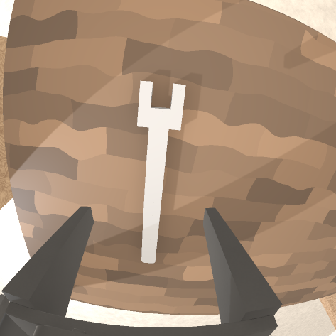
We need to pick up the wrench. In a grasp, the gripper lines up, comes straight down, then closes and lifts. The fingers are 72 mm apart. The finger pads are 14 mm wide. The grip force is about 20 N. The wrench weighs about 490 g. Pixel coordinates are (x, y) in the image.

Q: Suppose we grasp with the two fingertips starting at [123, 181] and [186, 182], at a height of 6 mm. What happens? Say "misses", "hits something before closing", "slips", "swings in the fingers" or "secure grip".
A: secure grip
